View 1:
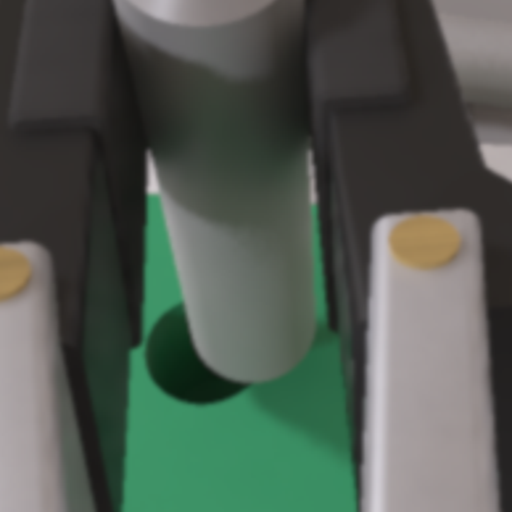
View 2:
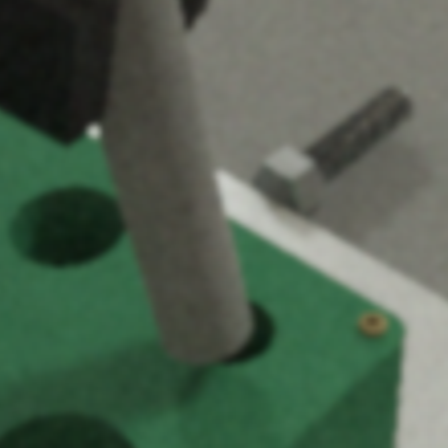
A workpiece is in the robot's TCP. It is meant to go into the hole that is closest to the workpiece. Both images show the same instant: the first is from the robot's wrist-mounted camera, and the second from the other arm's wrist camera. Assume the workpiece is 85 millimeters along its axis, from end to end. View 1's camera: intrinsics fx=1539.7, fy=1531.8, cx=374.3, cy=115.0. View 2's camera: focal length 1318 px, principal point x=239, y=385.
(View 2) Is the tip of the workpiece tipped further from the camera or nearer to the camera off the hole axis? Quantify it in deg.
4° nearer
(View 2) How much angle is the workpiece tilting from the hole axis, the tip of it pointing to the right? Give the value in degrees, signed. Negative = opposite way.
+7
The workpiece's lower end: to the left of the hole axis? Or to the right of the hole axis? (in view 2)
Left
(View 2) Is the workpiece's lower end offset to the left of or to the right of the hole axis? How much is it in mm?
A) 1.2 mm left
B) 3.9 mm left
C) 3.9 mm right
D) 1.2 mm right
B
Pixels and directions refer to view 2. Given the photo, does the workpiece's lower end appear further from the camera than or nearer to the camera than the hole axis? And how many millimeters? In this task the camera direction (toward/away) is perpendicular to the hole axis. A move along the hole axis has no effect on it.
5.2 mm nearer
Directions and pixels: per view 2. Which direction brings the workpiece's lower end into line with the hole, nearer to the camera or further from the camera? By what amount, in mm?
5.2 mm further
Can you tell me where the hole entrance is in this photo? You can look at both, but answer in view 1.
x=205, y=349
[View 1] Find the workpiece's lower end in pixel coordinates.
x=254, y=328
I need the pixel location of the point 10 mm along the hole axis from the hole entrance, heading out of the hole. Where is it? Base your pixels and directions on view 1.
x=197, y=310
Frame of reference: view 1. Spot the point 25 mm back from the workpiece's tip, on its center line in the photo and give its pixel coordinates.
x=243, y=247
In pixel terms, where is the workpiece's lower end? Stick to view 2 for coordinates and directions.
x=207, y=337
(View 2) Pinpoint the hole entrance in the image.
x=230, y=330
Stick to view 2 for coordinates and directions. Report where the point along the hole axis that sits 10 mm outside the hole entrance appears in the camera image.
x=227, y=290
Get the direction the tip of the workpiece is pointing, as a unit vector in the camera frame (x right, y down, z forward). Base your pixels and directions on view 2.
[0.17, 0.67, 0.72]
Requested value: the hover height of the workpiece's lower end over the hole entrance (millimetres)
4.6
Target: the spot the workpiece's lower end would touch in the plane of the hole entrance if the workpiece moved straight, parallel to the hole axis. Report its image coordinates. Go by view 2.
x=209, y=355
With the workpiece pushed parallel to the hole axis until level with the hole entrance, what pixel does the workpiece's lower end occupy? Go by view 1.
x=257, y=345
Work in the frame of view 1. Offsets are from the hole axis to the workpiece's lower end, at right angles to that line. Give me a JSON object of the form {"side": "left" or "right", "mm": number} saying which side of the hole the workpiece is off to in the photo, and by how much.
{"side": "right", "mm": 6.4}
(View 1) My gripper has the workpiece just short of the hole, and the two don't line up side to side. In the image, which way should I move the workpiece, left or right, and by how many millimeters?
Left, 6.4 mm
